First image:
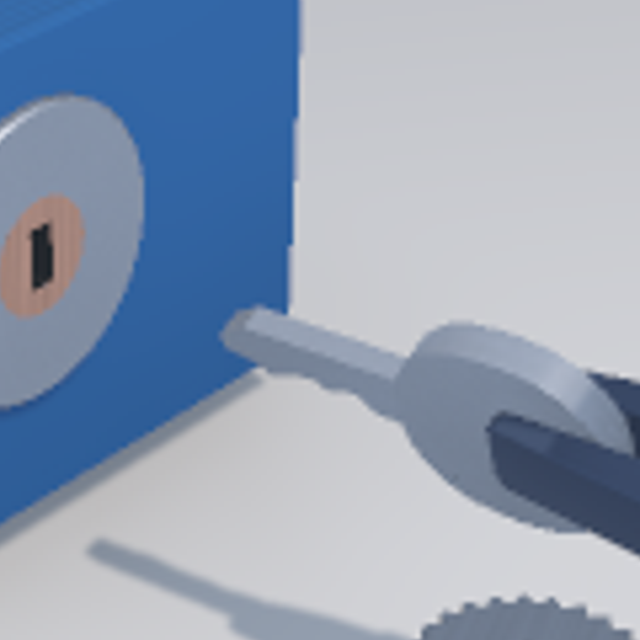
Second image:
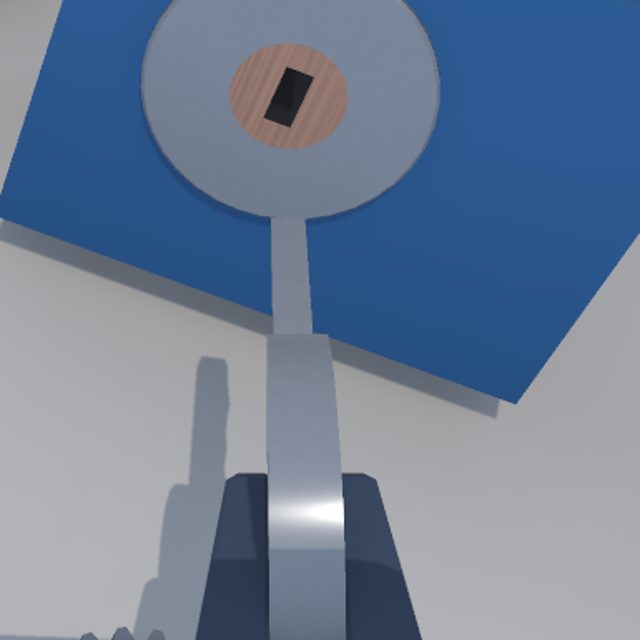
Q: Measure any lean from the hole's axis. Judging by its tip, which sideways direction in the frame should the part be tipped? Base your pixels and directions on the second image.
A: Right
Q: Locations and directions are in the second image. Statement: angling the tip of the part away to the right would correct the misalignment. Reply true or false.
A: true
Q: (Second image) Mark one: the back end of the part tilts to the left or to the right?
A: right
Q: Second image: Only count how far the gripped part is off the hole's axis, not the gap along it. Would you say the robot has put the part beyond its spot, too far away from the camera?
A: Yes
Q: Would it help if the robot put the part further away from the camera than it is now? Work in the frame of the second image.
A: No
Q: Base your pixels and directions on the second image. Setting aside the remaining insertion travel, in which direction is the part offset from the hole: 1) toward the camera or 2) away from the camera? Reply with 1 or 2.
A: 2
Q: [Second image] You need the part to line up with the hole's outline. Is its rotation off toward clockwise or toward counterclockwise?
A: It's off toward counterclockwise.
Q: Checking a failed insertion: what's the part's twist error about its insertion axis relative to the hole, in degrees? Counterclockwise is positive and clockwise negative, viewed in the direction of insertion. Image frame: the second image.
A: 22°
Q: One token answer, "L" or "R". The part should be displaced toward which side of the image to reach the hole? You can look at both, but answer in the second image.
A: L
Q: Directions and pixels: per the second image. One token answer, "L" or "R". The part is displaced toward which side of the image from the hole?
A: R
